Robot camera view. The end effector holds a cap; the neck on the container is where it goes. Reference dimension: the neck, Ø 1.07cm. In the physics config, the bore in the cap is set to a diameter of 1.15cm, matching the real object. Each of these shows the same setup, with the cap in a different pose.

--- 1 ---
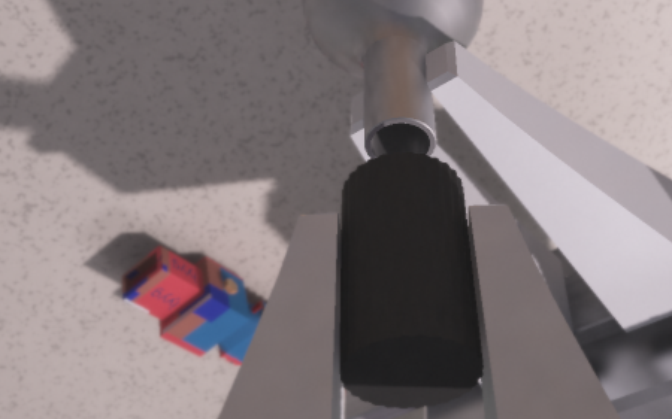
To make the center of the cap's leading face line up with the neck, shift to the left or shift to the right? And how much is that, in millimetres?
0.0 mm
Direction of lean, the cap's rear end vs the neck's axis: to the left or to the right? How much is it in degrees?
0.0 degrees

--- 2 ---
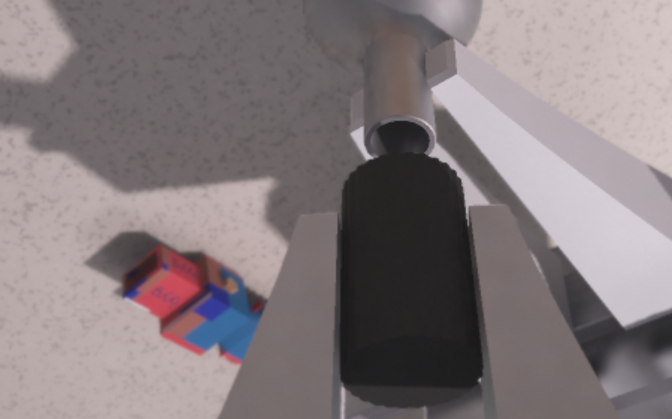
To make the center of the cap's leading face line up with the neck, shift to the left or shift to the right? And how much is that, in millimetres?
0.0 mm
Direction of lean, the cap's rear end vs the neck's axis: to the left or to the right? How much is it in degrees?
0.0 degrees

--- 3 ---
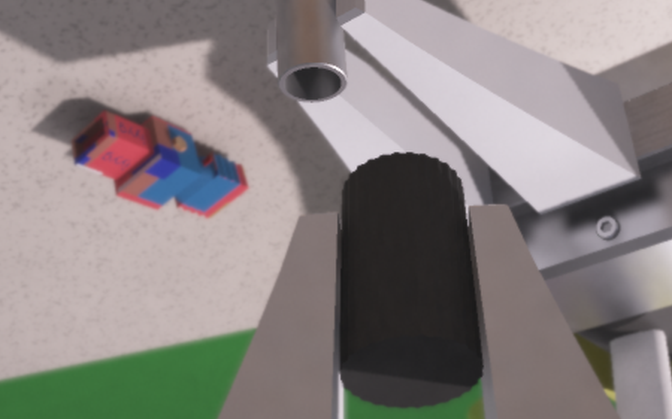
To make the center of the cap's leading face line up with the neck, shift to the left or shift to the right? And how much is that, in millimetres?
left, 11.7 mm
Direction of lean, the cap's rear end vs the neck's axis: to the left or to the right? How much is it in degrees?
left, 3.2 degrees

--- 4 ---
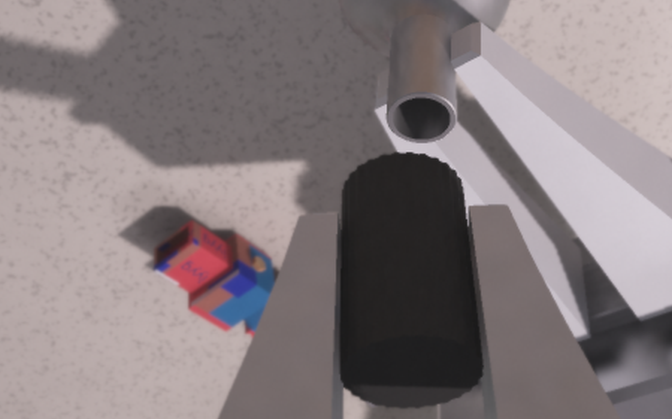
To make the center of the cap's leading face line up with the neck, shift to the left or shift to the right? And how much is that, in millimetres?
right, 2.4 mm
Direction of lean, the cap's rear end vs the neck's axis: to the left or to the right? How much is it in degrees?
right, 3.7 degrees

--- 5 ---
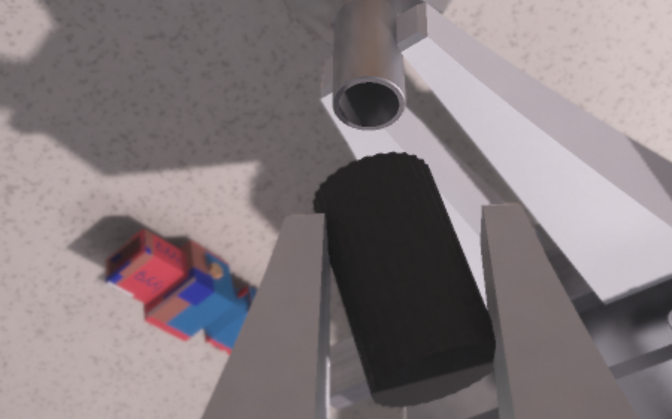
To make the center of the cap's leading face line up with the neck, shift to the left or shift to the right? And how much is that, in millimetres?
left, 0.2 mm
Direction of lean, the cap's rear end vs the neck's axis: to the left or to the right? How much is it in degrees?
right, 15.8 degrees

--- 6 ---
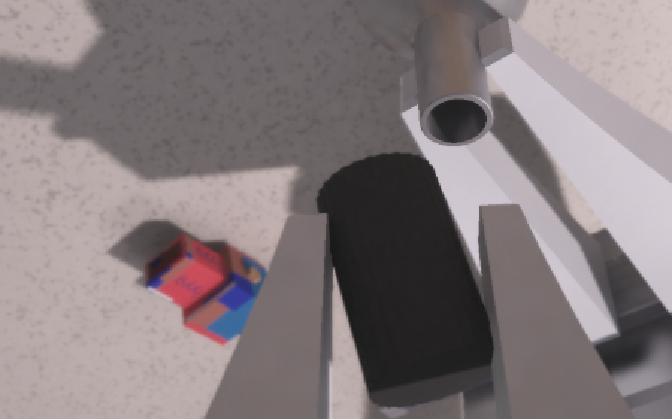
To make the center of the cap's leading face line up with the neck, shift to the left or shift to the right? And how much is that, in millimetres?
right, 12.0 mm
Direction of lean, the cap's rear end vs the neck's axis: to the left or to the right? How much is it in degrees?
right, 13.3 degrees

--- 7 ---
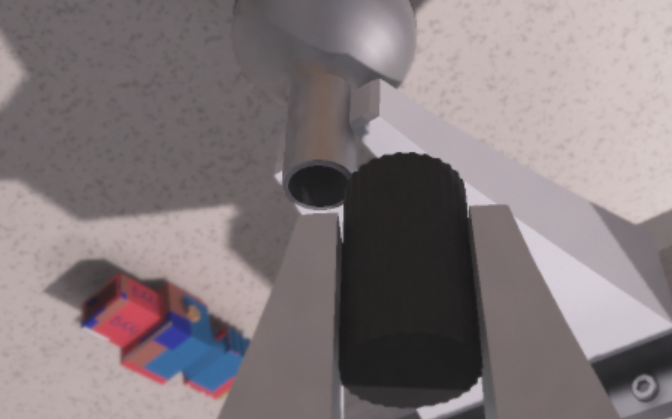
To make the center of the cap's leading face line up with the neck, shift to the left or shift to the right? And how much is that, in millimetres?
left, 12.1 mm
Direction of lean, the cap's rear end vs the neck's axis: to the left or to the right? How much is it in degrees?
left, 1.0 degrees
